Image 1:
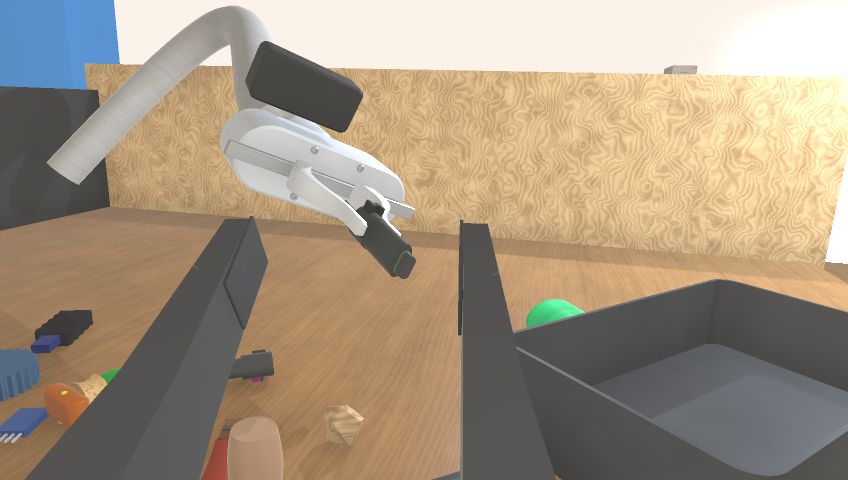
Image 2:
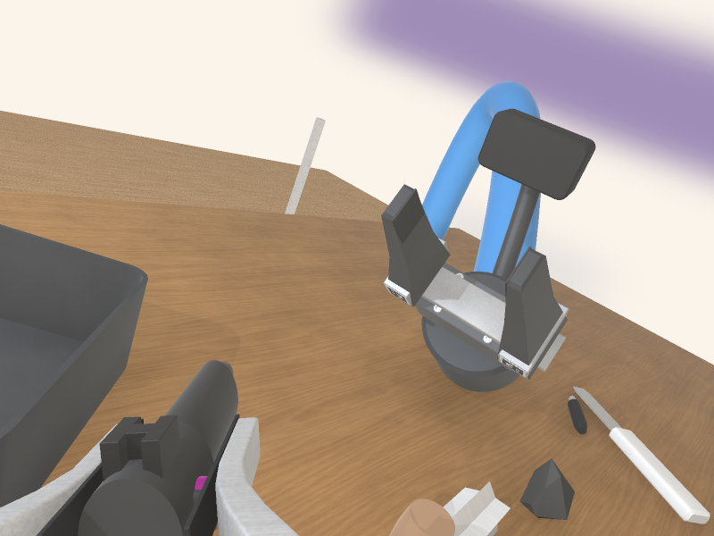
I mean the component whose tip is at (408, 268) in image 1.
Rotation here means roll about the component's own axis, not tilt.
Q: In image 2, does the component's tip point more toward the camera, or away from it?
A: Away

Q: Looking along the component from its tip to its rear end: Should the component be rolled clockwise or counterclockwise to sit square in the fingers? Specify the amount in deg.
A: 0°
